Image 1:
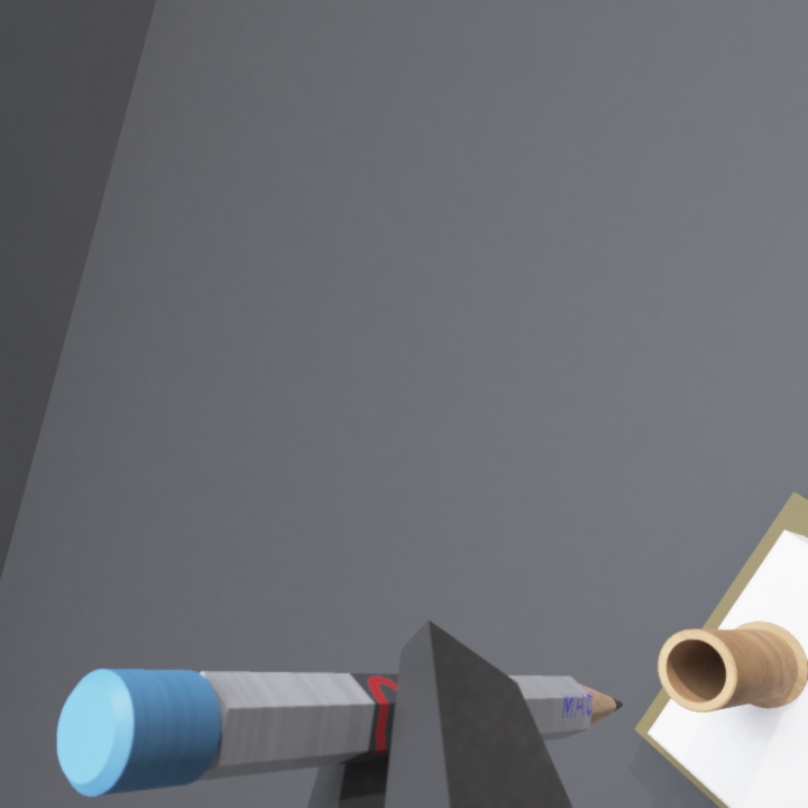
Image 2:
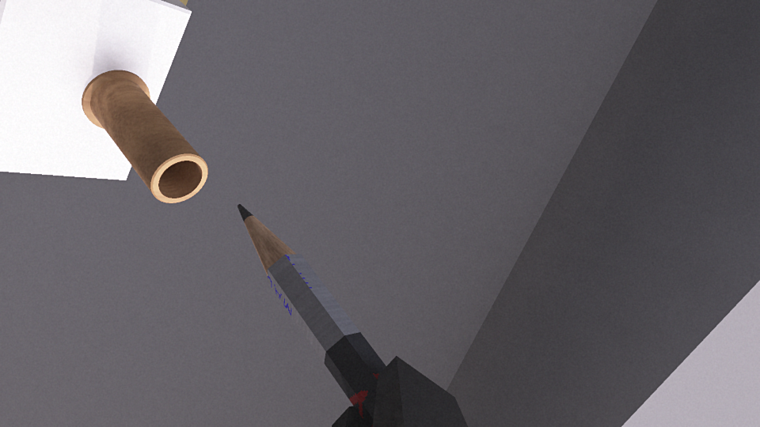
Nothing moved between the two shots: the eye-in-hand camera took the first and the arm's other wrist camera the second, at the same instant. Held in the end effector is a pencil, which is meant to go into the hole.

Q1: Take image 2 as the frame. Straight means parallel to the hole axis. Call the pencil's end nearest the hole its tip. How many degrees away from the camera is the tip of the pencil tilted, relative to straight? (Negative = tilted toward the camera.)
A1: -2°
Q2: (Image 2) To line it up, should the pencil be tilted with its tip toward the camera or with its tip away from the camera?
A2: Tilt it 2° with its tip away from the camera.
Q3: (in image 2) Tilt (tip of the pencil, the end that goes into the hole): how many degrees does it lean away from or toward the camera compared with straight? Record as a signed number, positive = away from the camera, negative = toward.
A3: -2°
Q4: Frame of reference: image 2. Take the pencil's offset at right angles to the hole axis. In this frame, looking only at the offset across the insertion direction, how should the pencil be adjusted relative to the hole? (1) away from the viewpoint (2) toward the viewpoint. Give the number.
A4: 1
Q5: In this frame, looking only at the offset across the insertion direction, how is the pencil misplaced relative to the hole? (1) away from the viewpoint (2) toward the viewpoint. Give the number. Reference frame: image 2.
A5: 2
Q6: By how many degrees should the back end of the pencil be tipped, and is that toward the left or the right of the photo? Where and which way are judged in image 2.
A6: 4°, toward the right.
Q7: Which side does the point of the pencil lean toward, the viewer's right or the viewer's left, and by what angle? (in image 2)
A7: The viewer's right, 4°
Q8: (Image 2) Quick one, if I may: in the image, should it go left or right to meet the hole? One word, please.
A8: left
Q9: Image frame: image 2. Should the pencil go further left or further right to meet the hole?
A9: left
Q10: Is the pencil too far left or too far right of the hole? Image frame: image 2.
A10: right
